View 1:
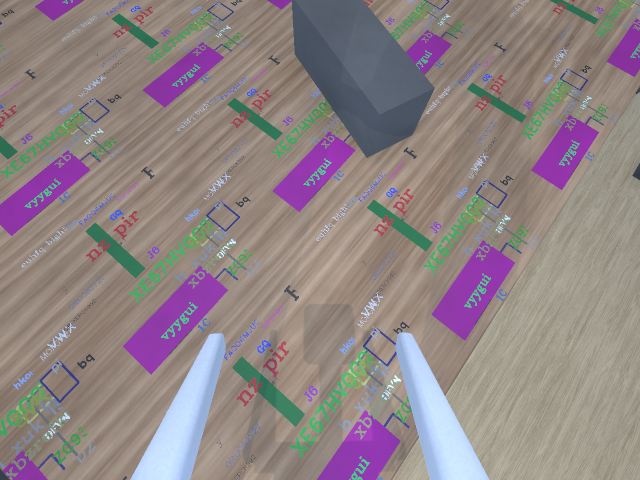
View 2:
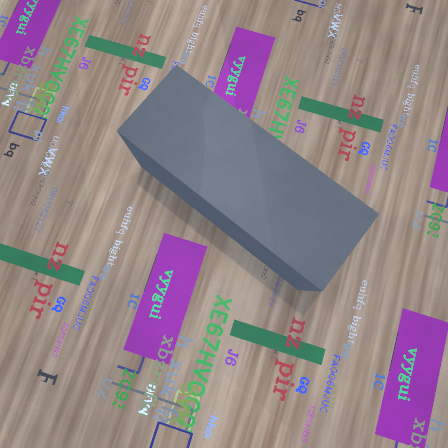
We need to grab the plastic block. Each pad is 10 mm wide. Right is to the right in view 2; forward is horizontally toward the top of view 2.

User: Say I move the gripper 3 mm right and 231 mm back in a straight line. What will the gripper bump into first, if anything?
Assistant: Nothing
